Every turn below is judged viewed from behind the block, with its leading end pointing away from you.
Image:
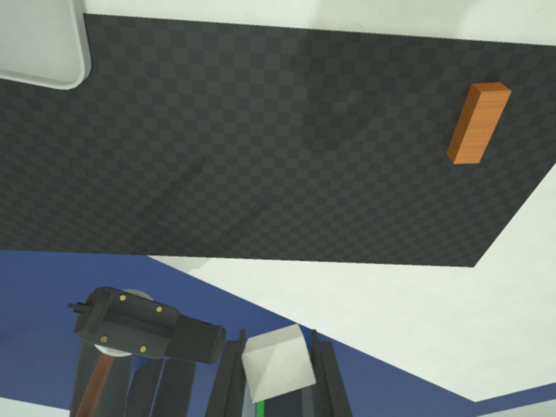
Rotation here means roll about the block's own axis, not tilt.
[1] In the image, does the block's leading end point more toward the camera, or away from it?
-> away
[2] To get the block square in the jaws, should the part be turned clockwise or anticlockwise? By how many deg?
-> 16 degrees clockwise
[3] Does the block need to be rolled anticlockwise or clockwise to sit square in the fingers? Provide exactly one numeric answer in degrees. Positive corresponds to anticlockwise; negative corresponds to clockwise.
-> -16
